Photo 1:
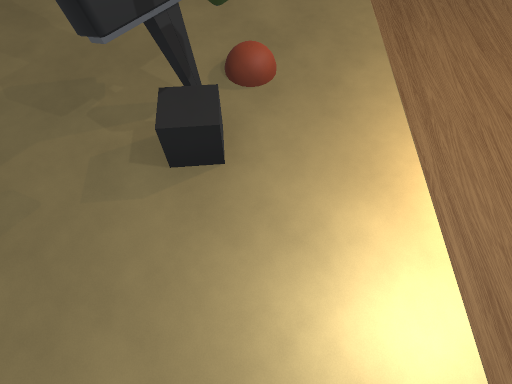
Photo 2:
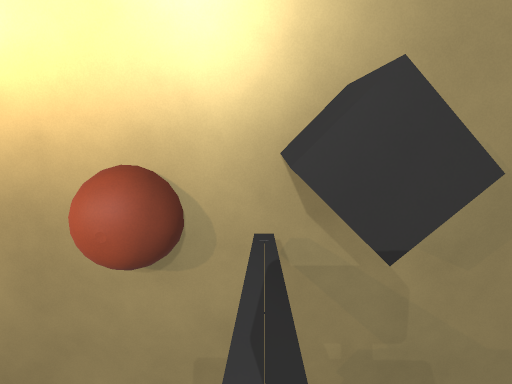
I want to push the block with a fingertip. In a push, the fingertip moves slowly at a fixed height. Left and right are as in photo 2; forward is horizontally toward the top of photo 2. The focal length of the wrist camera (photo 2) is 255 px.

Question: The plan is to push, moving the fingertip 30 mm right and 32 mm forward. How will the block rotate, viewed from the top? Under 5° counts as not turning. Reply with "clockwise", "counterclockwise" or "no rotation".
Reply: no rotation
